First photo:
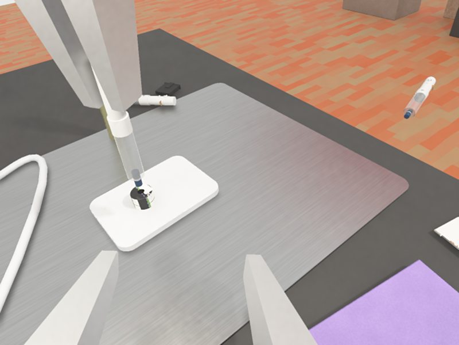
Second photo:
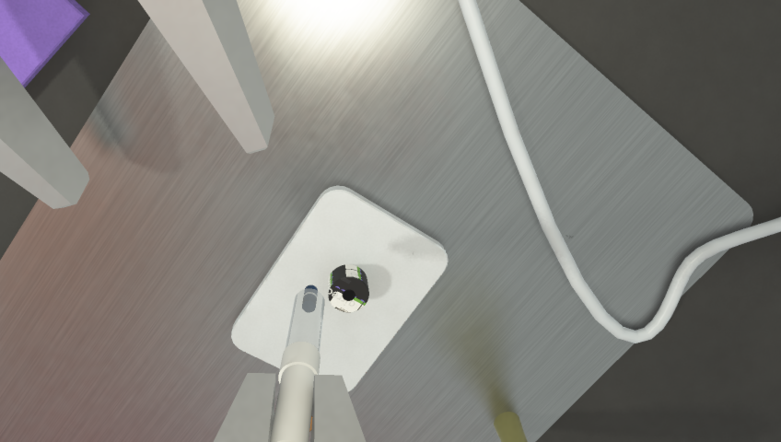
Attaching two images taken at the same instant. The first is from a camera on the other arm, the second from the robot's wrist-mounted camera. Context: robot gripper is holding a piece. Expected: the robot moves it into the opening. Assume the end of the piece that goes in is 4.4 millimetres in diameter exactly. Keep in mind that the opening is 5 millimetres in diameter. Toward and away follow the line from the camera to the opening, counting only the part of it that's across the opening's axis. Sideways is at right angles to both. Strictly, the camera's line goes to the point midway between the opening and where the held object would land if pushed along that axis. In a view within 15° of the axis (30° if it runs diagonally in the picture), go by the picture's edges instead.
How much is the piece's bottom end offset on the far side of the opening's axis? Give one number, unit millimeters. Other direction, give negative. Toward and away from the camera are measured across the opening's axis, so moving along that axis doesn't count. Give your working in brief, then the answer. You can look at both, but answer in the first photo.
The first photo: tip at (139, 184), opening at (141, 191)
The second photo: tip at (311, 290), opening at (348, 295)
Let g be the gap along the axis, d the offset away from the first photo's camera, and s the offset to the right in the first photo
s ≈ 0.3 mm
In the first photo it looks 4.1 mm out along the axis: 0.76 g + 0.65 d = 4.1
In the second photo it looks -12.3 mm across the axis (right is positive): 0.6 d - 0.8 s = -12.3
Solving: g = 22.6 mm, d = -20.1 mm
So: -20.1

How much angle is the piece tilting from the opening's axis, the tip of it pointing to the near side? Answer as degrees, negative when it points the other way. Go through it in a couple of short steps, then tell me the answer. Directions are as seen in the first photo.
Tip at (139, 184)
30 mm back along its center line: (126, 144)
If it were straight, that would be at (124, 143)
The difference has a component of 1.3 px to the near side
At about 1.01 px/mm, that's 1.3 / 1.01 = 1.3 mm
Its tail end leans asin(1.3 / 30) = 2° that way, so its tip points to the far side
So: -2

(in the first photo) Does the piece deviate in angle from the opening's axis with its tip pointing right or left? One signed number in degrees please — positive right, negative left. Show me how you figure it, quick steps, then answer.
Tip at (139, 184)
30 mm back along its center line: (126, 144)
If it were straight, that would be at (124, 143)
The difference has a component of 2.1 px right
At about 1.94 px/mm, that's 2.1 / 1.94 = 1.1 mm
Its tail end leans asin(1.1 / 30) = 2° that way, so its tip points left
So: -2

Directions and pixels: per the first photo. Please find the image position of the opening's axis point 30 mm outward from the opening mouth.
(128, 156)

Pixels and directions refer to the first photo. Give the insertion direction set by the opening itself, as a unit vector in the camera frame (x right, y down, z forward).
[0.08, 0.75, 0.65]

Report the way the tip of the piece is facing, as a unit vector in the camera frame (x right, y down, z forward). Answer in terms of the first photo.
[0.03, 0.74, 0.67]

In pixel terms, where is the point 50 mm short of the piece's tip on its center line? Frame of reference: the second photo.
(297, 383)

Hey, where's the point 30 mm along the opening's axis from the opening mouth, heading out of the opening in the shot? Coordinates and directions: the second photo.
(352, 340)

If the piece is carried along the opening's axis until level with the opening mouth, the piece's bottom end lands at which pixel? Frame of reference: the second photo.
(312, 260)

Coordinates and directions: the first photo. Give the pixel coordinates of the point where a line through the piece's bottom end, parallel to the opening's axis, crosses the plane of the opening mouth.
(148, 210)
